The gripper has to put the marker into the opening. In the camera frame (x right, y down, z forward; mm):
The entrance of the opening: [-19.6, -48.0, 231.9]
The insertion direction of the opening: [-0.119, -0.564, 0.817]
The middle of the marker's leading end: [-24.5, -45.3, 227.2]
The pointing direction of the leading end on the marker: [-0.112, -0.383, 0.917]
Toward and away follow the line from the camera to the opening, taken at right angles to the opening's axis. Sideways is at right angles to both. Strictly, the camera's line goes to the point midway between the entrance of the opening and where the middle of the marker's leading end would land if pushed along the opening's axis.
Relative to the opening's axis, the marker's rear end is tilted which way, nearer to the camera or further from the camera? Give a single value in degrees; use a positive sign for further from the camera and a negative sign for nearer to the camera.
-12

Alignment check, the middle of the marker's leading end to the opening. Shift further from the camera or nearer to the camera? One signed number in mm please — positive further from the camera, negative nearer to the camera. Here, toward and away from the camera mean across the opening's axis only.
0.7

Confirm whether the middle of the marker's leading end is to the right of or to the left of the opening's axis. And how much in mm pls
left, 5.4 mm
